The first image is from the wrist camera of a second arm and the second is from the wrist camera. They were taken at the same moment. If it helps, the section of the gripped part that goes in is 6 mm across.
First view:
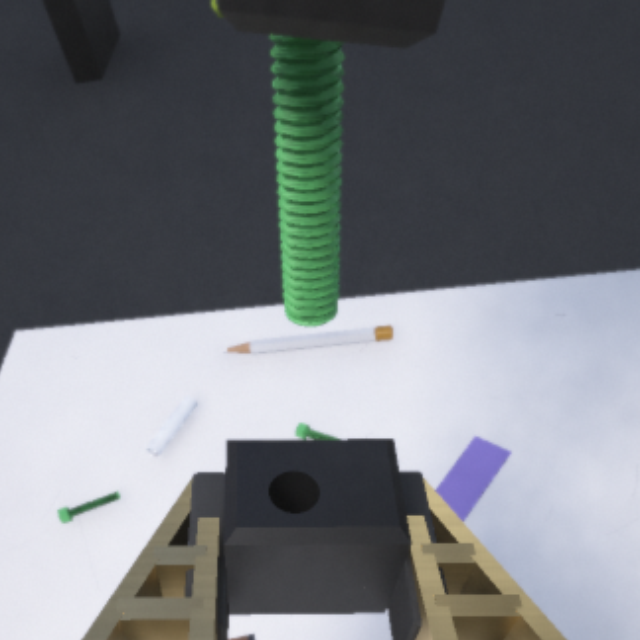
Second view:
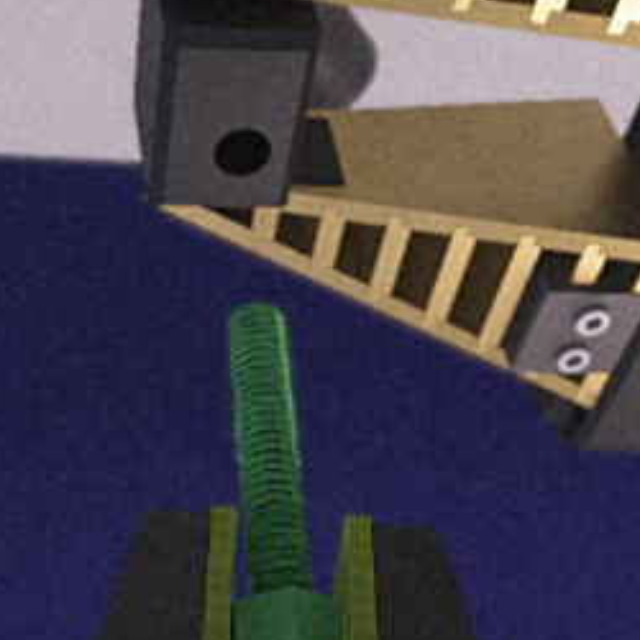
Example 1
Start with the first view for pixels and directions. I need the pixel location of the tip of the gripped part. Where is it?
(311, 311)

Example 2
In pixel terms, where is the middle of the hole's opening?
(294, 491)

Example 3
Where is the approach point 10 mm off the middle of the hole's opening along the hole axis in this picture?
(297, 448)

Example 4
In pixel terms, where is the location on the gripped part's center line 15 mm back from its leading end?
(309, 175)

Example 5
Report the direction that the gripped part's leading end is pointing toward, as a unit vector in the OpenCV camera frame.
[0.07, 0.65, 0.76]

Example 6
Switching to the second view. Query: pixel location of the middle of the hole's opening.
(242, 152)

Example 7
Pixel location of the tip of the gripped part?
(255, 319)

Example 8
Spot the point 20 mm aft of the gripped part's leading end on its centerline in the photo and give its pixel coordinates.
(269, 478)

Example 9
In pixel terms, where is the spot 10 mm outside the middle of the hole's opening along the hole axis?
(255, 204)

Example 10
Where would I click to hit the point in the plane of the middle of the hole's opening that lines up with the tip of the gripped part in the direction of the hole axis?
(217, 148)

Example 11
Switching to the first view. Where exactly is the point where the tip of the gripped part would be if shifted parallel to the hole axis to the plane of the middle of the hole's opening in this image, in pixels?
(297, 473)

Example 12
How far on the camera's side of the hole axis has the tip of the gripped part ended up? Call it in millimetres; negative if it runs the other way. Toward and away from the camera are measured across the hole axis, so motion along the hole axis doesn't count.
-3.3

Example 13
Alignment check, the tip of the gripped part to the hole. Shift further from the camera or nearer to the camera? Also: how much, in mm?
3.3 mm nearer

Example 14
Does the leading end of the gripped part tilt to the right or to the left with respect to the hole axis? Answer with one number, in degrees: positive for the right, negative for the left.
5

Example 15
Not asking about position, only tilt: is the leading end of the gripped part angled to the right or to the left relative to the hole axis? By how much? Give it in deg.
5° right

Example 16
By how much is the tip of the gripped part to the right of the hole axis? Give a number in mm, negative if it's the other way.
0.2

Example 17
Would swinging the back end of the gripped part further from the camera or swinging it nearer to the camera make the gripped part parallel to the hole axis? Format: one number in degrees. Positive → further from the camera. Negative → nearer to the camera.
-4

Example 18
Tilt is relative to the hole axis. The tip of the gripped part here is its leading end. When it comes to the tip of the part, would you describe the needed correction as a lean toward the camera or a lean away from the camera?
Away

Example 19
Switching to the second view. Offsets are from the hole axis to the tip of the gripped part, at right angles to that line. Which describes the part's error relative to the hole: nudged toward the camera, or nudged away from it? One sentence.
It's nudged toward the camera.
